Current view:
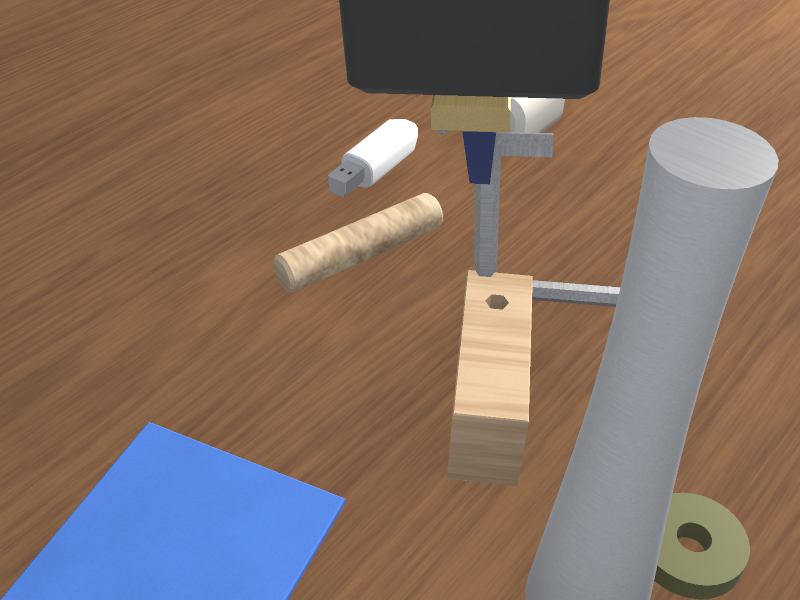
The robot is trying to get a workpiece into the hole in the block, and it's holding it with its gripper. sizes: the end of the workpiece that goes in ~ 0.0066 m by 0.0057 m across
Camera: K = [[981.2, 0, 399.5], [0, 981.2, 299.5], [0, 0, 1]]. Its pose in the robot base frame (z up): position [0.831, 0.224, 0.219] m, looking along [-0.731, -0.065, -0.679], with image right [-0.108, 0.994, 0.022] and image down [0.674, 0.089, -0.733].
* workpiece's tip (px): (485, 270)
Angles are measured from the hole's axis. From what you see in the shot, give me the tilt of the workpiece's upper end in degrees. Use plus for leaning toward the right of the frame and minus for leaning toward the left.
-3°
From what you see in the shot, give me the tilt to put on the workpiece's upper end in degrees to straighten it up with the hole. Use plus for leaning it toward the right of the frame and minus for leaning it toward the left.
3°
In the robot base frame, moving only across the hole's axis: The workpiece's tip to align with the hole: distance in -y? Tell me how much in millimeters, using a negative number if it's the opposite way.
-4.0
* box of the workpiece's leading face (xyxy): [474, 263, 496, 277]
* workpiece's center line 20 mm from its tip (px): (486, 220)
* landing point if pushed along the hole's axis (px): (484, 277)
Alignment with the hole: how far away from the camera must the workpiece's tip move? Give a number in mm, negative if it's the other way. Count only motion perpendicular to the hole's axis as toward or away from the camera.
-10.2
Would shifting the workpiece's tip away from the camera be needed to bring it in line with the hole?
no
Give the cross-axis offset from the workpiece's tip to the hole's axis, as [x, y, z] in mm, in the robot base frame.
[10.3, 4.0, 0.0]
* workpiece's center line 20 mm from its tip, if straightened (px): (491, 216)
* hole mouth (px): (497, 301)
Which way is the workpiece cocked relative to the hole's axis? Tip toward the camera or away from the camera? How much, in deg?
5° away
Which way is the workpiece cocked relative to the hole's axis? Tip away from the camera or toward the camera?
away
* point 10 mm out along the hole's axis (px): (500, 275)
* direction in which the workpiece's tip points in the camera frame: [0.05, 0.68, 0.73]
